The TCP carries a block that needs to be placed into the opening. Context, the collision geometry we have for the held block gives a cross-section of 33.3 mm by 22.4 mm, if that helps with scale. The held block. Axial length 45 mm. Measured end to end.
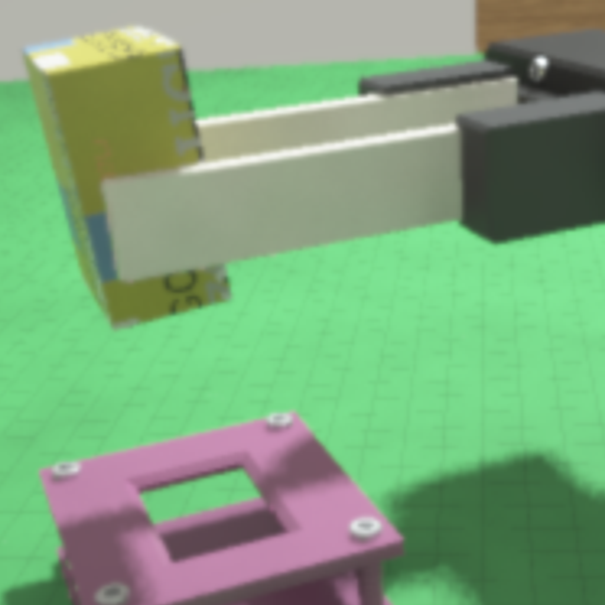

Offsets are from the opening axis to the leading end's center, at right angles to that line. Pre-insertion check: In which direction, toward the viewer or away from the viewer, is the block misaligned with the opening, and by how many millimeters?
Away from the viewer, 6 mm
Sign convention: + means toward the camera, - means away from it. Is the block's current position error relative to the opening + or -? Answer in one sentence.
The error is -.
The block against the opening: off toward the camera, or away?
away
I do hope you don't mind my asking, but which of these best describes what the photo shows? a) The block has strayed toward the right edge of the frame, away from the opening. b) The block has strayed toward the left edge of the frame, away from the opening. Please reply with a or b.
b
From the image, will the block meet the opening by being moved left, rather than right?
No
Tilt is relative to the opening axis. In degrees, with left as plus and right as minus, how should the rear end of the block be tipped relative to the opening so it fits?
-4°
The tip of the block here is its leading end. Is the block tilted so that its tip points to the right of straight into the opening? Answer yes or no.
yes
